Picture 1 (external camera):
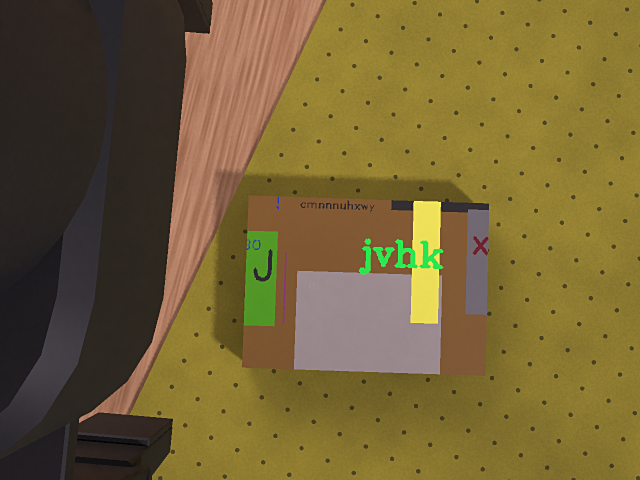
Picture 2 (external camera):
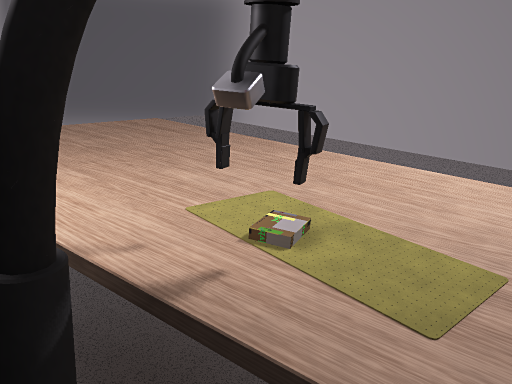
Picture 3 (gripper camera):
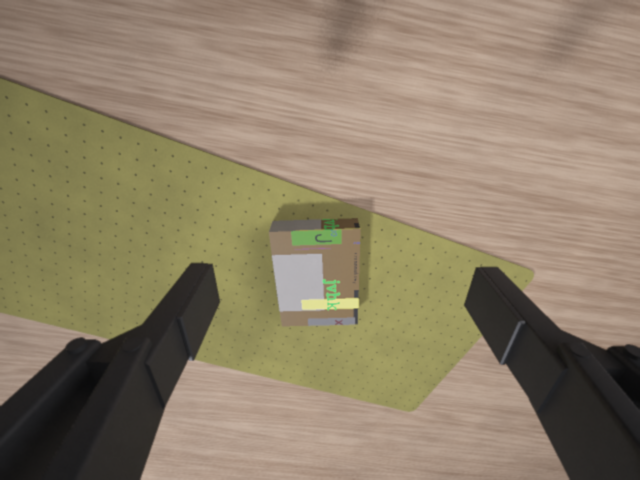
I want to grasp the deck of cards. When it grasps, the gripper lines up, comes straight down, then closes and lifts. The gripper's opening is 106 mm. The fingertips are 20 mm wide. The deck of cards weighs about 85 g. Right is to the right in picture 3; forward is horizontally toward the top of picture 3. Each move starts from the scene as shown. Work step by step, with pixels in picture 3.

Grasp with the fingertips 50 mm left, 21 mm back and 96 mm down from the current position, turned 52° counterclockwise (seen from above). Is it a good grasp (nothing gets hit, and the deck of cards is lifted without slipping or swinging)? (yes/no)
Open fingertips: [229, 273] and [310, 172]
Their height above the table: 8 mm
Way in: clear.
The fingers overlap it by 10 mm from their tips.
They only catch its edge, so the first finger pushes it aside.
Answer: no

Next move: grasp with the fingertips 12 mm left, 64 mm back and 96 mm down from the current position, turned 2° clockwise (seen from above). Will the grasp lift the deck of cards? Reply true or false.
Open fingertips: [251, 272] and [382, 278]
Their height above the table: 7 mm
Way in: clear.
The fingers overlap it by 11 mm from their tips.
Width at the pads: 65 mm
Once gripped, the pads press on it about 5° from head-on.
Weight: about 85 g
Center of mass: [317, 275], 1 mm horizontally from the middle of where it's gripped
The pads can hold that.
Answer: true

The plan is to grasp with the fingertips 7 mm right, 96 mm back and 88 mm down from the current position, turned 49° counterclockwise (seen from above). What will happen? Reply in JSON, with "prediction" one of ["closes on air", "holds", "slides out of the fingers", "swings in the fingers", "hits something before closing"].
Open fingertips: [300, 344] and [388, 273]
Their height above the table: 15 mm
Way in: clear.
The fingers overlap it by 3 mm from their tips.
They meet a corner or a slope.
That's too steep for friction to hold.
Answer: {"prediction": "slides out of the fingers"}

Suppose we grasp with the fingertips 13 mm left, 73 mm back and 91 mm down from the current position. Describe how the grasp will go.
Open fingertips: [251, 286] and [382, 288]
Their height above the table: 12 mm
Way in: clear.
The fingers overlap it by 6 mm from their tips.
Width at the pads: 64 mm
Once gripped, the pads press on it head-on.
Weight: about 85 g
Center of mass: [317, 275], 10 mm horizontally from the middle of where it's gripped
The pads can hold that.
Answer: It's held firmly, and lifts cleanly.

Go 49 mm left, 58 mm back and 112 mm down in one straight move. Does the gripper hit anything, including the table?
Path of the gripper's tip: [343, 284] to [273, 257]
Height above the table: 103 mm to -8 mm
After 103 mm, a finger hits the deck of cards at [355, 250].
Answer: Yes
